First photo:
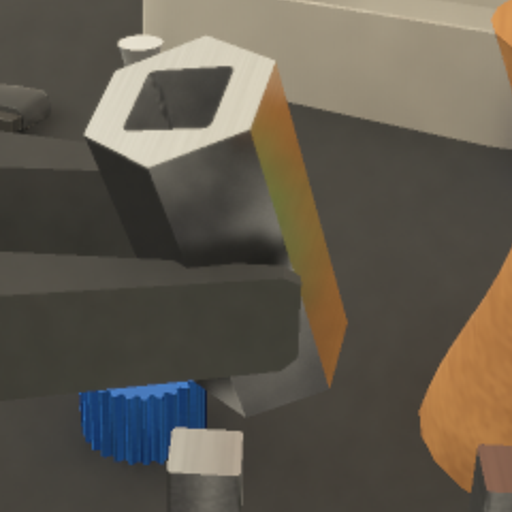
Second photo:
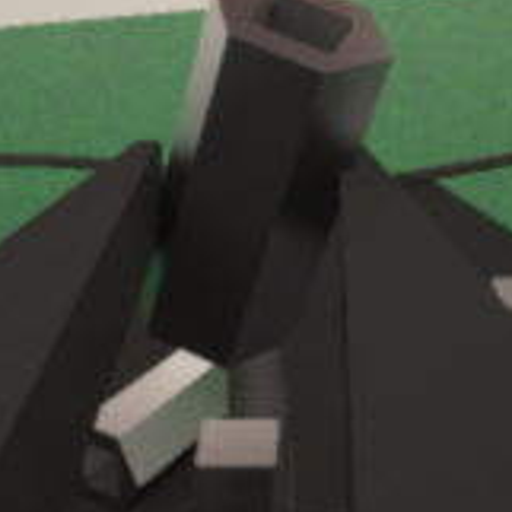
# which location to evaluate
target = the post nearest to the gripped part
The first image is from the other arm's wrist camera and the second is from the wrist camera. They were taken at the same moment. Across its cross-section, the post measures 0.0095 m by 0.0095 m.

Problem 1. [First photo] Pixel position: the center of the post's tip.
(205, 451)
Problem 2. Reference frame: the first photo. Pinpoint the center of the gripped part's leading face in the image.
(267, 352)
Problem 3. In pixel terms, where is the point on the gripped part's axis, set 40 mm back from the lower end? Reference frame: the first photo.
(183, 112)
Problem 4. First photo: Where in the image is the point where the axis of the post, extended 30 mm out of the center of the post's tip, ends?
(205, 253)
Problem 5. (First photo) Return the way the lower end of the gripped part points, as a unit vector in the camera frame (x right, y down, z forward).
[0.35, 0.67, 0.65]
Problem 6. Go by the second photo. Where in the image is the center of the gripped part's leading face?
(213, 307)
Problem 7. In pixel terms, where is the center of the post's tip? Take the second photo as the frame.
(238, 441)
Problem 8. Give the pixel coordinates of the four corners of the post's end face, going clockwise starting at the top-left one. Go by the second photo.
(203, 419), (278, 419), (275, 466), (194, 466)
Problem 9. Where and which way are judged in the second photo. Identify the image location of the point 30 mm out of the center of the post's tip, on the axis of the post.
(233, 211)
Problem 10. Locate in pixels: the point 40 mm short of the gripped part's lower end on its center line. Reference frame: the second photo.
(298, 35)
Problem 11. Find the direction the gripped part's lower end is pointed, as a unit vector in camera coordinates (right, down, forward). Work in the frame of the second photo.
[-0.28, 0.85, 0.44]
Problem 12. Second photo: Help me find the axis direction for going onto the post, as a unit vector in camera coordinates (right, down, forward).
[0.00, 0.97, 0.23]
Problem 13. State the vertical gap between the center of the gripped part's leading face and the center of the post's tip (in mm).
14 mm
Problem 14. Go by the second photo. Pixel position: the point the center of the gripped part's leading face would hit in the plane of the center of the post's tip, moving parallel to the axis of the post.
(216, 406)
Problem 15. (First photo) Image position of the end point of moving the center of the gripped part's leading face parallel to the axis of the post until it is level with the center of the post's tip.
(264, 438)
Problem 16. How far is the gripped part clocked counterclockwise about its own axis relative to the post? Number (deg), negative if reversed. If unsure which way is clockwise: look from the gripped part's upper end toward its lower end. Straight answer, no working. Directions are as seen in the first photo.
-15
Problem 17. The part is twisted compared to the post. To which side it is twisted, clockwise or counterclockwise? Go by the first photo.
Clockwise
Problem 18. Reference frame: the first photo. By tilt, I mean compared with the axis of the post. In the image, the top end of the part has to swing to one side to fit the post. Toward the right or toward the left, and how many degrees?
Toward the right, 14°
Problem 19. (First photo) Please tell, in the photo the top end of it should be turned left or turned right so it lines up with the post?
right
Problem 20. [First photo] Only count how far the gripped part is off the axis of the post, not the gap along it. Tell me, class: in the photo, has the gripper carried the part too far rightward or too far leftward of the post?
It has carried it too far rightward.
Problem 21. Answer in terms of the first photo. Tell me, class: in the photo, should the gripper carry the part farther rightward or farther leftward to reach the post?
It should carry it farther leftward.
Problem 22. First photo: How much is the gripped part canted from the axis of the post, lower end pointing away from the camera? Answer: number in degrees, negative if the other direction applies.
16
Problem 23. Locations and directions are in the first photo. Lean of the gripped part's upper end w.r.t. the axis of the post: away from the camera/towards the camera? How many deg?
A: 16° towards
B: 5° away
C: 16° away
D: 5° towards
A
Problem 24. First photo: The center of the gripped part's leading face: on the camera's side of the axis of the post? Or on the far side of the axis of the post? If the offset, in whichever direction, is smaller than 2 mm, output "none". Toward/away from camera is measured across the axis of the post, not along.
Far side
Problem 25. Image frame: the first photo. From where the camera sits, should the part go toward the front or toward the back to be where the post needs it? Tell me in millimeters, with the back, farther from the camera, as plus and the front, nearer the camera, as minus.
-3 mm
